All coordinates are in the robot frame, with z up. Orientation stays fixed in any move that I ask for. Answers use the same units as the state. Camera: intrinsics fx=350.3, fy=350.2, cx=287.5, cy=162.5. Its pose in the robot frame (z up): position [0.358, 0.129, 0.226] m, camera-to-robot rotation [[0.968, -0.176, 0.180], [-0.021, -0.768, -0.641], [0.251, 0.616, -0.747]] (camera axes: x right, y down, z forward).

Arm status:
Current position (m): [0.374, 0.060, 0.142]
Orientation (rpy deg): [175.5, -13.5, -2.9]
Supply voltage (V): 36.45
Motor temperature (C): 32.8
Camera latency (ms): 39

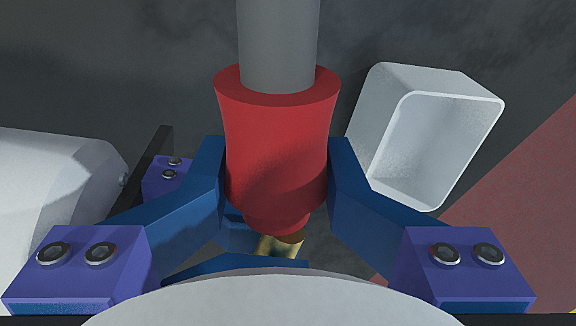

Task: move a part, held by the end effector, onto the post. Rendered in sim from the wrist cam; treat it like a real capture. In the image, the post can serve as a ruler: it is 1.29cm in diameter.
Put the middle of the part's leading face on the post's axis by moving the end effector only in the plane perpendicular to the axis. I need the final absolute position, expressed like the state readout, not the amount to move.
[0.377, 0.059, 0.146]
